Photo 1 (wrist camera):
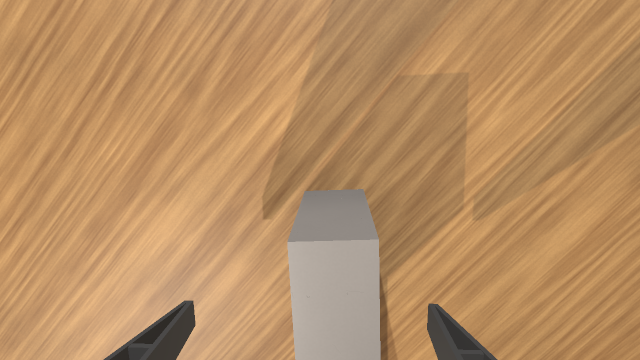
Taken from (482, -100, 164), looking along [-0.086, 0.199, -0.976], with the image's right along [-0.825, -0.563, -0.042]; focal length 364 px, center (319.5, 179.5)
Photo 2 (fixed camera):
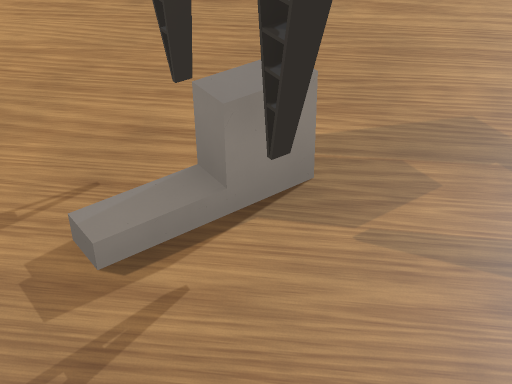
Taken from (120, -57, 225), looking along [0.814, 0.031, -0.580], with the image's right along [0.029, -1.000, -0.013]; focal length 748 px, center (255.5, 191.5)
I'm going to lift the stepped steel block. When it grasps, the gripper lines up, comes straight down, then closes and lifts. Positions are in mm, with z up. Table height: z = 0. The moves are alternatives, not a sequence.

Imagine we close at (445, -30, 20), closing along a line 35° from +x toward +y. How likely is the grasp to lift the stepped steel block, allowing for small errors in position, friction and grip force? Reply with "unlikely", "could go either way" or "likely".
likely

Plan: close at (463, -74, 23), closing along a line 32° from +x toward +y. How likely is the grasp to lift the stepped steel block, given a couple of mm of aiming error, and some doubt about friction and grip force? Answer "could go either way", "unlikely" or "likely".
could go either way

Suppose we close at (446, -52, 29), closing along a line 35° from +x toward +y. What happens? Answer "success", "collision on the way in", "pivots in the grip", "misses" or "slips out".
success

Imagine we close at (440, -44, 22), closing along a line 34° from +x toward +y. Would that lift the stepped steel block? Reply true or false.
true

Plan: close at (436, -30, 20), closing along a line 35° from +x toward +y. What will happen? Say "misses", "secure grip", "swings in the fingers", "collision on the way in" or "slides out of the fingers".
secure grip

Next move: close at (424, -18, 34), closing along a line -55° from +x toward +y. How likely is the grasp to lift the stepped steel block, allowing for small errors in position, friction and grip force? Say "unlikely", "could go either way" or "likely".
unlikely

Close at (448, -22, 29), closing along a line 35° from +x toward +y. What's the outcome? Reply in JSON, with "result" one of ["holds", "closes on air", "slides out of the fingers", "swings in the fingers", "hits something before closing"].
{"result": "holds"}

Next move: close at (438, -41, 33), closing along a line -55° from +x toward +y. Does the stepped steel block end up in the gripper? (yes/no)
yes
